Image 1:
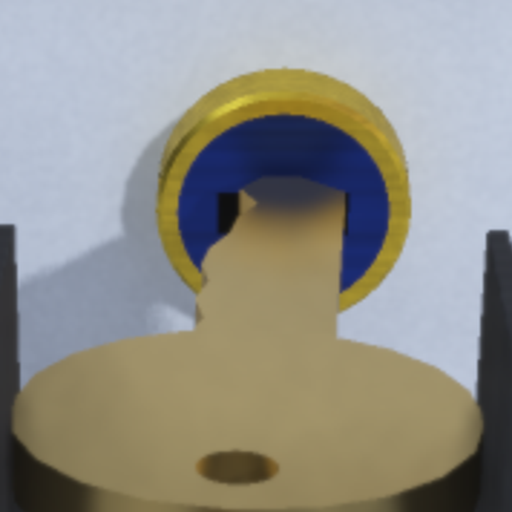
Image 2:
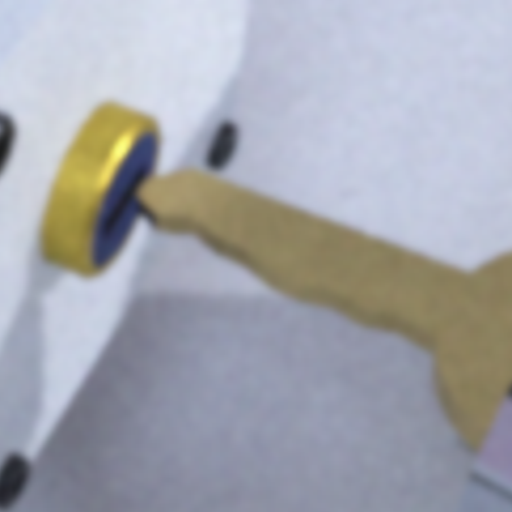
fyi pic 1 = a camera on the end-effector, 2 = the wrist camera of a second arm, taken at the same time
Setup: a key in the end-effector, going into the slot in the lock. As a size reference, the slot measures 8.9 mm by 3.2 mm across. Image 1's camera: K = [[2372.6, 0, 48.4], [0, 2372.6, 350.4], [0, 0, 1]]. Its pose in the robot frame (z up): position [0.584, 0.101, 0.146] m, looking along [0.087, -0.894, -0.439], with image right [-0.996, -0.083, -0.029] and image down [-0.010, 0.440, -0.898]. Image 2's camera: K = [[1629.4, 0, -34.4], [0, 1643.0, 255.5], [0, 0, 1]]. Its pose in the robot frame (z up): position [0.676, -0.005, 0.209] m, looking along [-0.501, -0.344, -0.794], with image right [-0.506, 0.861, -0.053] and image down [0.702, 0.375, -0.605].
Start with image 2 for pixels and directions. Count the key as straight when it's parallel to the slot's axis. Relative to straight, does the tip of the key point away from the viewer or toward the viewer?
away
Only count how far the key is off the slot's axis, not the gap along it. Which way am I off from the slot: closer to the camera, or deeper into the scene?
Closer to the camera.
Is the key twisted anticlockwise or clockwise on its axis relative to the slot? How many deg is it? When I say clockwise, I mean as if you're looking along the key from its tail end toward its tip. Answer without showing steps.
1° clockwise
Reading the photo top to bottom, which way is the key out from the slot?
Toward the top
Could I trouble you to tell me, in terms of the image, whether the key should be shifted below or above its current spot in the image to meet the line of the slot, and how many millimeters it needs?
Below, 1 mm
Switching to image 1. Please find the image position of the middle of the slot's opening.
(283, 213)
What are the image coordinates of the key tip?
(282, 196)
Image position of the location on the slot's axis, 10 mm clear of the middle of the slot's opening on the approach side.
(283, 273)
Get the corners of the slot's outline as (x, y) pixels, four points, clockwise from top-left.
(217, 191), (349, 192), (348, 235), (217, 234)
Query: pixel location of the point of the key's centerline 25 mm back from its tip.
(263, 324)
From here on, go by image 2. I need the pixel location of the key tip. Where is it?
(143, 194)
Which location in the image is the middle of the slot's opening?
(124, 200)
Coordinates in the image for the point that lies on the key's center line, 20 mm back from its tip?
(332, 268)
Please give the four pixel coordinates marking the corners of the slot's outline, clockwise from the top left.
(145, 159), (144, 179), (103, 241), (104, 221)
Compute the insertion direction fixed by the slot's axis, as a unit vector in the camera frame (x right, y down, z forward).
[-0.86, -0.38, 0.34]
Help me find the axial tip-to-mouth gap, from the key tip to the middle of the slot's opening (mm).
2
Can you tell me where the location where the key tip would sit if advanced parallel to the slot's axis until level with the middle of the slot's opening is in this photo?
(124, 187)
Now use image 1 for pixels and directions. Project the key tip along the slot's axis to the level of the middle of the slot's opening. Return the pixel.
(281, 184)
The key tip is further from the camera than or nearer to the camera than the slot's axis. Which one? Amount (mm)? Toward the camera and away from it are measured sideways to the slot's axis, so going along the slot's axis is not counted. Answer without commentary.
2 mm nearer
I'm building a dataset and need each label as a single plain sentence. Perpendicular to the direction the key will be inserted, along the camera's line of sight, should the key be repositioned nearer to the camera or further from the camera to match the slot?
It should be repositioned further from the camera.
